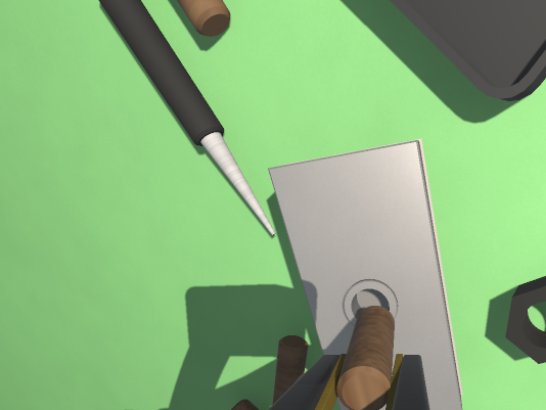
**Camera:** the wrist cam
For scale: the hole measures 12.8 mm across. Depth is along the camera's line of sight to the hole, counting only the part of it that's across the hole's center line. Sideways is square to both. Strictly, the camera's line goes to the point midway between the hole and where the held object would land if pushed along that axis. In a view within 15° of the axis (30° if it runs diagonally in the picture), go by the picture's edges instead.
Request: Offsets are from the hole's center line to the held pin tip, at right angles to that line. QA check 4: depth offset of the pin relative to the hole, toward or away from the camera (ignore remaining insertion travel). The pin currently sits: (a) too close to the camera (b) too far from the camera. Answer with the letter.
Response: b
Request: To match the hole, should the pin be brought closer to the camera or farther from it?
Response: Closer
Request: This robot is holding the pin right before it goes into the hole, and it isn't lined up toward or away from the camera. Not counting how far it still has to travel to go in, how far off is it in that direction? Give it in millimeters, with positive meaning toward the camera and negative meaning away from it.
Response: -3.2 mm
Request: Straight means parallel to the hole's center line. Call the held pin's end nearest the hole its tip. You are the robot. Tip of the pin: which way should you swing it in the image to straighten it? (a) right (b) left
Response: a
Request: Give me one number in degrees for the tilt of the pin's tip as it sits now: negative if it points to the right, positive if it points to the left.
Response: +3°
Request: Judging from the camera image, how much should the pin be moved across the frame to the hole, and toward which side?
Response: 3.5 mm toward the left
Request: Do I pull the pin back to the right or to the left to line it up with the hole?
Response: left
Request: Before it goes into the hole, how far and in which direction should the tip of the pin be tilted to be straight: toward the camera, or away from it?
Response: 2° toward the camera
